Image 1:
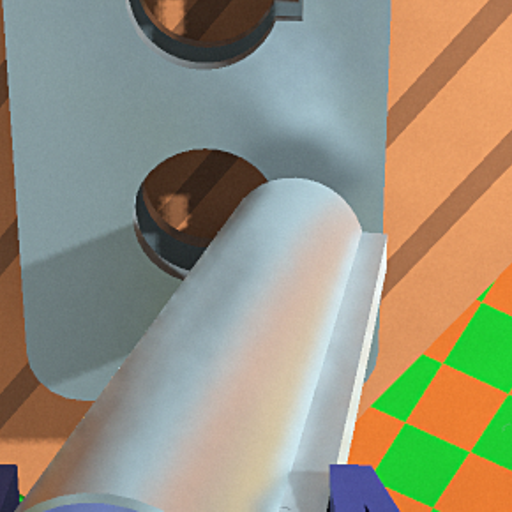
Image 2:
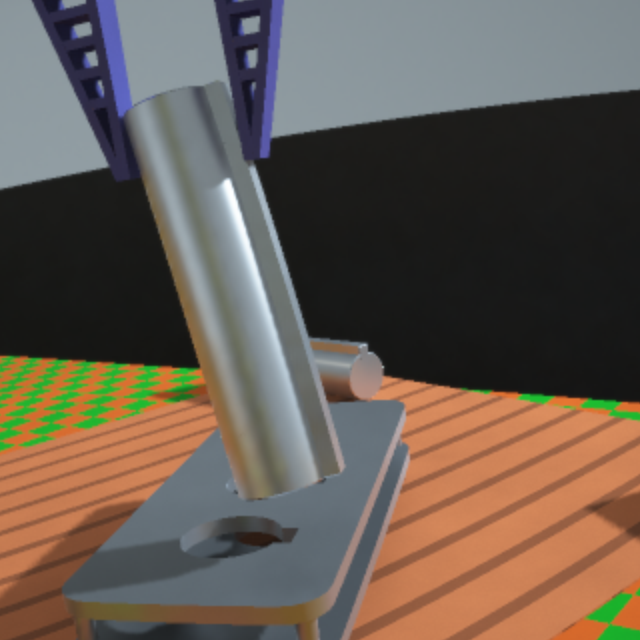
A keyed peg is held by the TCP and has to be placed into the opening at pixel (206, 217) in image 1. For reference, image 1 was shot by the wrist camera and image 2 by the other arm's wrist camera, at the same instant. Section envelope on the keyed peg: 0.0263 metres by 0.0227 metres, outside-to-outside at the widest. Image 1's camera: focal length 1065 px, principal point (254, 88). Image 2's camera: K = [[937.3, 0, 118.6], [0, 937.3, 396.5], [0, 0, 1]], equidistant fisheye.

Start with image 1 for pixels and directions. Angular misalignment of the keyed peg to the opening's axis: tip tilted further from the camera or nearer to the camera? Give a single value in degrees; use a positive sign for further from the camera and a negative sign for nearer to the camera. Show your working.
Tip at (295, 244)
50 mm back along its center line: (232, 374)
If it were straight, that would be at (311, 421)
The difference has a component of 40.7 px nearer to the camera
At about 7.35 px/mm, that's 40.7 / 7.35 = 5.5 mm
Its tail end leans asin(5.5 / 50) = 6° that way, so its tip points further from the camera
So: 6

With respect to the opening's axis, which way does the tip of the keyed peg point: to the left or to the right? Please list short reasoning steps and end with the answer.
Tip at (295, 244)
50 mm back along its center line: (232, 374)
If it were straight, that would be at (311, 421)
The difference has a component of 79.2 px to the left
At about 8.39 px/mm, that's 79.2 / 8.39 = 9.4 mm
Its tail end leans asin(9.4 / 50) = 11° that way, so its tip points to the right
So: Right

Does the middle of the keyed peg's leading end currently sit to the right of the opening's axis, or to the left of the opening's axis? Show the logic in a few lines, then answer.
Tip at (295, 244), opening at (206, 217)
Gap along the axis ≈ 12.7 mm
Pushed straight in, it lands at (292, 213)
Its miss has a component of 86.7 px to the right
Scale that way ≈ 5.68 px/mm
Offset = 86.7 / 5.68 = 15.3 mm
So: Right

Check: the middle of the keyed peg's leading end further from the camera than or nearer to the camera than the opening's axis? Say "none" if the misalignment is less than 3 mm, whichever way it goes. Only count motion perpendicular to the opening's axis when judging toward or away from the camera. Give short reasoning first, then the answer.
Image 1: tip at (295, 244), opening at (206, 217)
Image 2: tip at (284, 485), opening at (230, 536)
Let g be the gap along the axis, d the offset away from image 1's camera, and s the offset to the right in image 1
s ≈ 15.3 mm
In image 1 it looks 2.7 mm out along the axis: 0.4 g + 0.91 d - 0.09 s = 2.7
In image 2 it looks 10.0 mm out along the axis: 0.92 g - 0.36 d - 0.14 s = 10.0
Solving: g = 12.8 mm, d = -1.1 mm
So: none

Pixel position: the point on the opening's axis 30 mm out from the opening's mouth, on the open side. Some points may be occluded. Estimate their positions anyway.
(197, 298)

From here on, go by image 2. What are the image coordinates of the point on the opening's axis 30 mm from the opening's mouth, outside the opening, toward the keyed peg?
(213, 421)

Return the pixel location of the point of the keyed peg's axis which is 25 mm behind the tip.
(255, 385)

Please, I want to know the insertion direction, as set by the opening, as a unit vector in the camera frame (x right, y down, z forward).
[0.17, 0.96, 0.23]

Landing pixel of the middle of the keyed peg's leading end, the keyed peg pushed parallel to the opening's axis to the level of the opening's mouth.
(290, 533)

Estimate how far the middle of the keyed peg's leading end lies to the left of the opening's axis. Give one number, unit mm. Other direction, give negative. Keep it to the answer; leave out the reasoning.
-14.8
